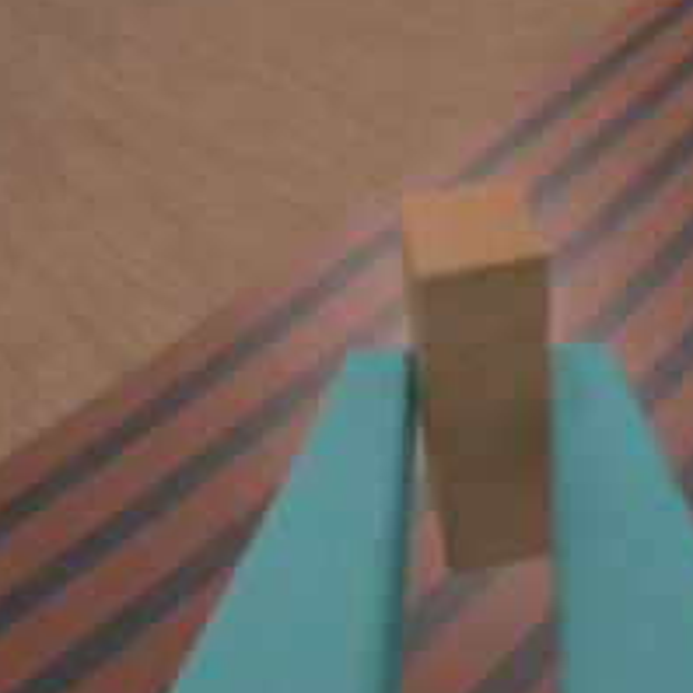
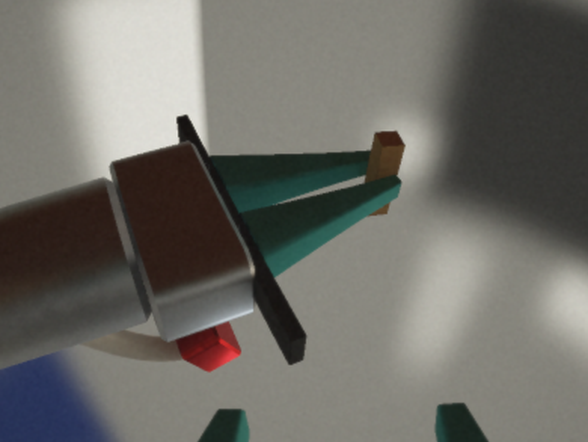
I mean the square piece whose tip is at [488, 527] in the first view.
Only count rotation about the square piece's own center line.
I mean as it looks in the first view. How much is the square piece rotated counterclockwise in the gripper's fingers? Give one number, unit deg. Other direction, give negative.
13
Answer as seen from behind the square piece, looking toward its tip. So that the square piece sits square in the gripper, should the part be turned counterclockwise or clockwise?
Clockwise
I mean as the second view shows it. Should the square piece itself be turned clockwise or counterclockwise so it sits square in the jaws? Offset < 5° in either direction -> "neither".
Counterclockwise
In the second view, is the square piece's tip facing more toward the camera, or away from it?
Toward
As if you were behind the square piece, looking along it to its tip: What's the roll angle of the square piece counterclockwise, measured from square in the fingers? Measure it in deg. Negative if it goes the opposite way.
13
